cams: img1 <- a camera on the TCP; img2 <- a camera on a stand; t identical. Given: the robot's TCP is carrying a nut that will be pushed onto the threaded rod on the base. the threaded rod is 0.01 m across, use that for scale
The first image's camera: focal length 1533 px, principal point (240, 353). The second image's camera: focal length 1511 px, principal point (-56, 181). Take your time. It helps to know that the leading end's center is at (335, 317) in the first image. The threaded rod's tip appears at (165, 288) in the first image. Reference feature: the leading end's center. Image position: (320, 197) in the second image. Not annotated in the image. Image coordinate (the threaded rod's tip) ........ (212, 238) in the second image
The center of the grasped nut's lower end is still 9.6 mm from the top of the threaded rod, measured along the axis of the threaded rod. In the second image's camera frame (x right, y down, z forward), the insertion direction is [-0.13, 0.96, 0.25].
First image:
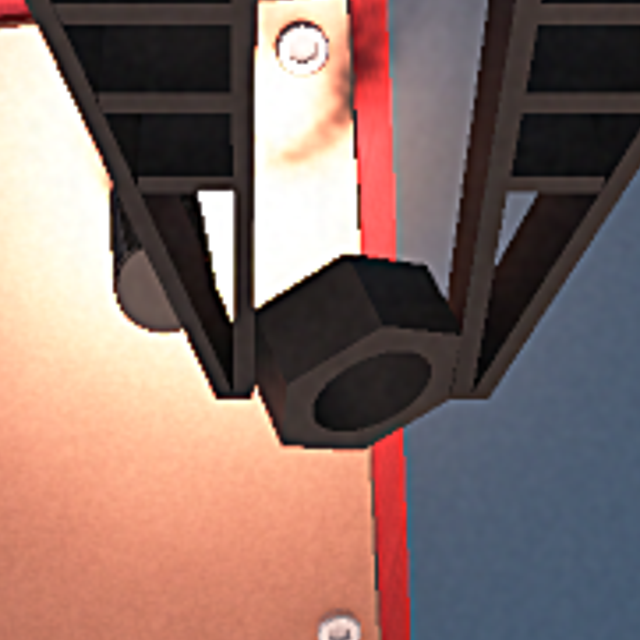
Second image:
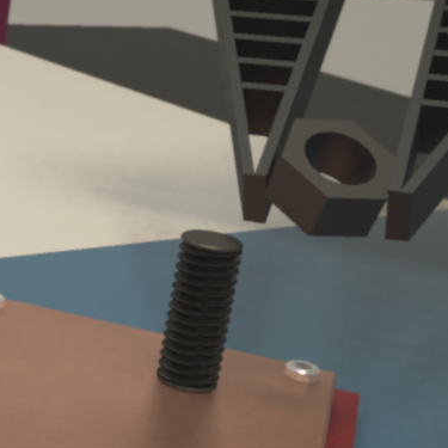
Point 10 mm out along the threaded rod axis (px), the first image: (171, 333)
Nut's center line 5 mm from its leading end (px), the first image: (356, 360)
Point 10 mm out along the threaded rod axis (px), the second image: (224, 176)
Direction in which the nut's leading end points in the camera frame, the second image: [-0.18, 0.69, 0.70]
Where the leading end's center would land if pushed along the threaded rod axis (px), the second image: (307, 258)
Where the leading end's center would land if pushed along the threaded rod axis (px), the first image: (320, 275)

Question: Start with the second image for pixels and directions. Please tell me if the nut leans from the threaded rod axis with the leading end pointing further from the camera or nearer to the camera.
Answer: Further

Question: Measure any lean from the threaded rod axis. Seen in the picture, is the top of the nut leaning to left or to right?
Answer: right

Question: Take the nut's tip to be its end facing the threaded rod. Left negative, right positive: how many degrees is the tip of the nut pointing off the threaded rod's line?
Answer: -11°

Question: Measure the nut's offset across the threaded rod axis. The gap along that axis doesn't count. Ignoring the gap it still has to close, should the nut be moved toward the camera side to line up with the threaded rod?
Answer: No

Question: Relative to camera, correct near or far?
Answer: Far

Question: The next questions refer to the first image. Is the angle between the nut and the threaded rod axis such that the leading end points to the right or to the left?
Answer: Left

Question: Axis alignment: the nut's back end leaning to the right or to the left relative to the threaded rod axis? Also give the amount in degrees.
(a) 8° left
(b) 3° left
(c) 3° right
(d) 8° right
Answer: d
